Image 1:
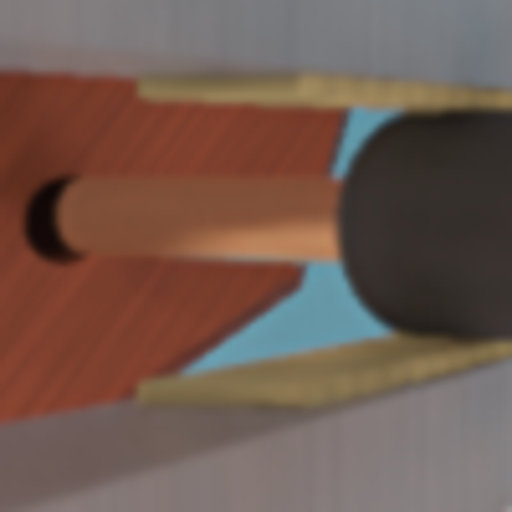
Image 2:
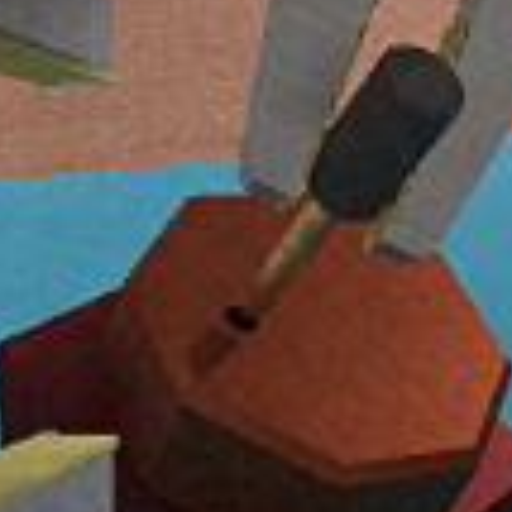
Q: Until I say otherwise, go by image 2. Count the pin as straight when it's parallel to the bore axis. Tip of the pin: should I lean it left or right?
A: Right.

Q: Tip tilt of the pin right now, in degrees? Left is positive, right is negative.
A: +8°

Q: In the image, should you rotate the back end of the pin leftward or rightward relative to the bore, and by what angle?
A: Leftward, 8°

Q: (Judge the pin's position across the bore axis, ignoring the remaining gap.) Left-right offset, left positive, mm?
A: -0.6 mm

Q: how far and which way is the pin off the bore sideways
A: 0.6 mm right

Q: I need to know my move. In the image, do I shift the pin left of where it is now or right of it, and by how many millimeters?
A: Left of it, 0.6 mm

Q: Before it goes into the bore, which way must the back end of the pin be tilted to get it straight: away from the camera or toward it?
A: The back end must be tilted 7° away from the camera.

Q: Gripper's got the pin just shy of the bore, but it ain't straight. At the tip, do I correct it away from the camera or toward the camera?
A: Toward
